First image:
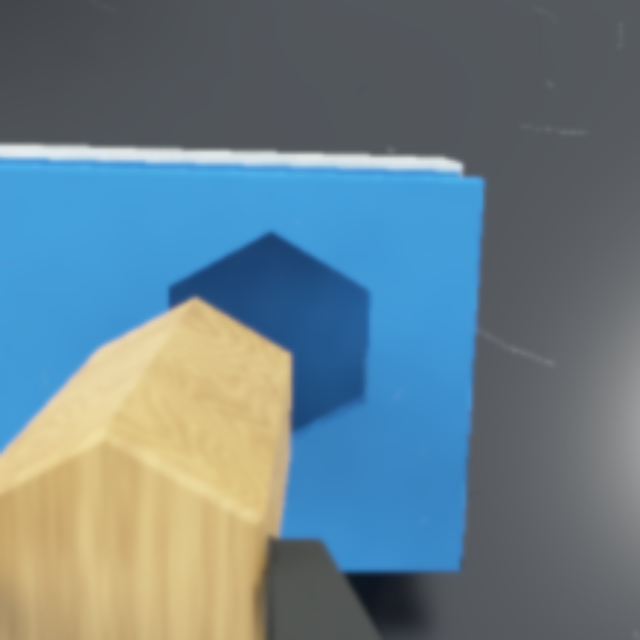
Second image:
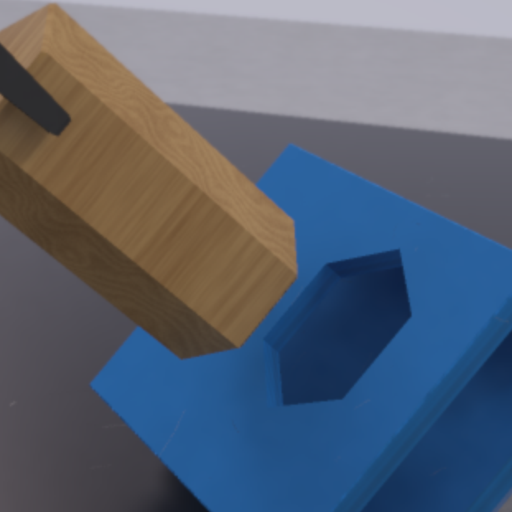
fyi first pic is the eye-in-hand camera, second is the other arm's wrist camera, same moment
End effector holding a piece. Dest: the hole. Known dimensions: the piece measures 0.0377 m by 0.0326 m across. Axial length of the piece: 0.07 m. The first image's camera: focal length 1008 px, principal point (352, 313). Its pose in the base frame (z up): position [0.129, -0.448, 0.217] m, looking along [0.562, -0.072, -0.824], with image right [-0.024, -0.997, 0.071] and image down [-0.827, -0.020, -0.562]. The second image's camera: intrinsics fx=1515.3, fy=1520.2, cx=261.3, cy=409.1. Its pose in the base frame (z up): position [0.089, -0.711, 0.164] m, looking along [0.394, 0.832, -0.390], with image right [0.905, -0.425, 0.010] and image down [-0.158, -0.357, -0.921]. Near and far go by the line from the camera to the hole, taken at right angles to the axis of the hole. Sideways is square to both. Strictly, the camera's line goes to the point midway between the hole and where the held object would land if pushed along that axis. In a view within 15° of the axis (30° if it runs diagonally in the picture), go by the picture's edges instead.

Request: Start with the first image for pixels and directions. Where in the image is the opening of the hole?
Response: (269, 345)

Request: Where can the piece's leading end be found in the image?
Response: (196, 403)

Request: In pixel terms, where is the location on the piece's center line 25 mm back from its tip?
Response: (173, 453)

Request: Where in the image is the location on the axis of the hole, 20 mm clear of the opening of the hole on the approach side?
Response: (267, 372)

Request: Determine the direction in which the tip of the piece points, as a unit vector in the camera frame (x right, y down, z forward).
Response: [-0.02, -0.21, 0.98]

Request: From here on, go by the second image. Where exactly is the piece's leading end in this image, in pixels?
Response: (240, 292)

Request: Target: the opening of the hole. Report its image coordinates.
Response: (333, 328)

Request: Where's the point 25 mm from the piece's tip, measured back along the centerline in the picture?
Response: (156, 221)

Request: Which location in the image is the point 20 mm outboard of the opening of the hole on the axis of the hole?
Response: (273, 272)

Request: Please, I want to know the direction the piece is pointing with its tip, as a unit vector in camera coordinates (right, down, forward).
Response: [0.67, 0.54, 0.51]

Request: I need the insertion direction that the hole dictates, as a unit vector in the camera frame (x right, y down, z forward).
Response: [0.64, 0.53, 0.55]

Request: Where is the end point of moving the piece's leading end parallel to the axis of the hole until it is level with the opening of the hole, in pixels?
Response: (287, 334)

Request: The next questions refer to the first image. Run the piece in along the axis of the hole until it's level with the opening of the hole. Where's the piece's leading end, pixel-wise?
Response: (203, 379)

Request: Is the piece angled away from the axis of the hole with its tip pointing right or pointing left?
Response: right

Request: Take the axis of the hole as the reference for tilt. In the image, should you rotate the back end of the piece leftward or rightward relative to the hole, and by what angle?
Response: Rightward, 3°

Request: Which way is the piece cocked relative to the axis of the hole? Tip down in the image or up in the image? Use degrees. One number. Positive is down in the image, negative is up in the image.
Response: -1

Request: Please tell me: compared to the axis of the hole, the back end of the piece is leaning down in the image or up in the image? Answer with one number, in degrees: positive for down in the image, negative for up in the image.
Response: 1

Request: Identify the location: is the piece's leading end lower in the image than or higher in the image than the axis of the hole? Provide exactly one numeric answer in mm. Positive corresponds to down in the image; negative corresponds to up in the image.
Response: 6.4
